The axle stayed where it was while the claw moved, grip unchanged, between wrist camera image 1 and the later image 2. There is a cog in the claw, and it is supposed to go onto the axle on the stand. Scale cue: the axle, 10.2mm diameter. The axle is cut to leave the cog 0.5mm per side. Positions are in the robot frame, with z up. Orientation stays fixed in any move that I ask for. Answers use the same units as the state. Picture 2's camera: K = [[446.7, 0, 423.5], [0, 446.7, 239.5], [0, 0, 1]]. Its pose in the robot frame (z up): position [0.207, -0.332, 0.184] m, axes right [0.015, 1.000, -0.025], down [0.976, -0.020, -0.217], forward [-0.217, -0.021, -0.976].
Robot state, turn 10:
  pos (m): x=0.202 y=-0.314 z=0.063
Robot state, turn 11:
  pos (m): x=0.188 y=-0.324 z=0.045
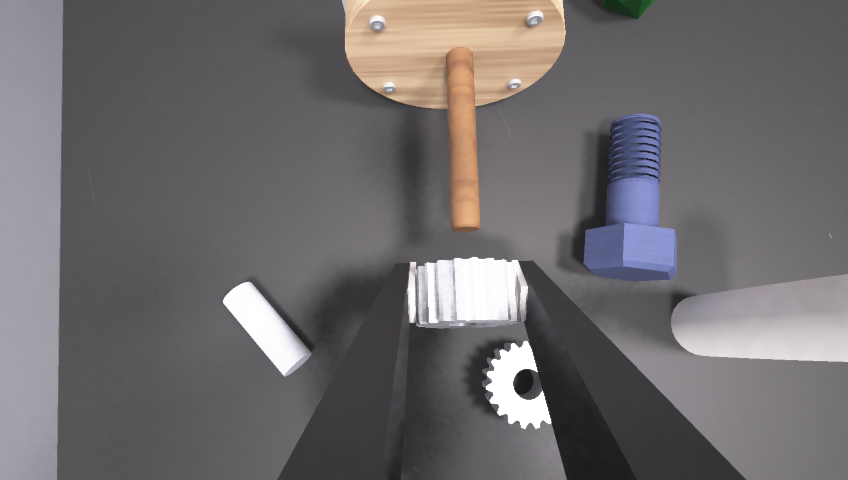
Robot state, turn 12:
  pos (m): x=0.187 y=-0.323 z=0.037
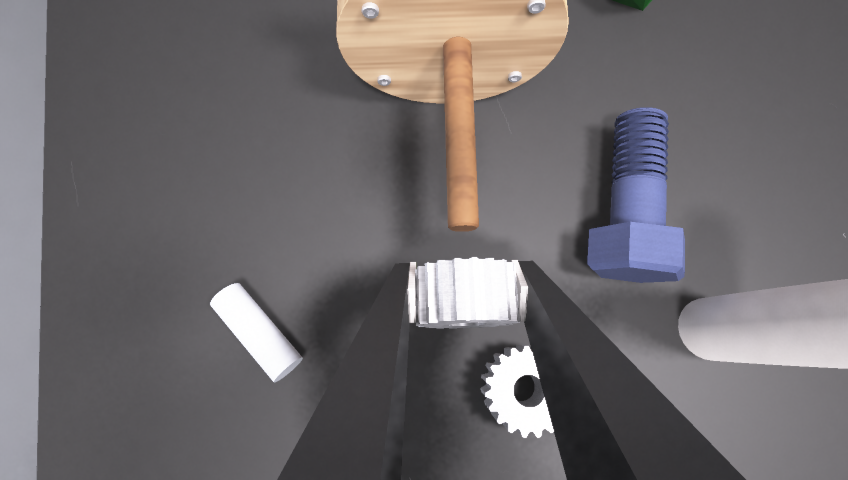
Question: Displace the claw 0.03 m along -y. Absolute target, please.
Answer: x=0.187 y=-0.353 z=0.037
